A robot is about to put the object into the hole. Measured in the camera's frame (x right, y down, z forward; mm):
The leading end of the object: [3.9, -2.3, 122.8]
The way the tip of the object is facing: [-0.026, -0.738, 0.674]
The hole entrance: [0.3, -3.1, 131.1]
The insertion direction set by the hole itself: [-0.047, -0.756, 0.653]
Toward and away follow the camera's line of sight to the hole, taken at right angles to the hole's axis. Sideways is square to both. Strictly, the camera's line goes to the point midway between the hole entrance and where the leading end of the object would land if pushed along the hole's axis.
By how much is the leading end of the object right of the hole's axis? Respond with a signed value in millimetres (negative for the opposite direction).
3.7

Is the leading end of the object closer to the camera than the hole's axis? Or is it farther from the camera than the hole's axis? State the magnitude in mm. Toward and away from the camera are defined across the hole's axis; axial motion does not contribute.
Closer, 5.5 mm

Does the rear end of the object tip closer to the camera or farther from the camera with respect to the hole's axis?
Closer

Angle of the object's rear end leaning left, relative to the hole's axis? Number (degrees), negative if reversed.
1
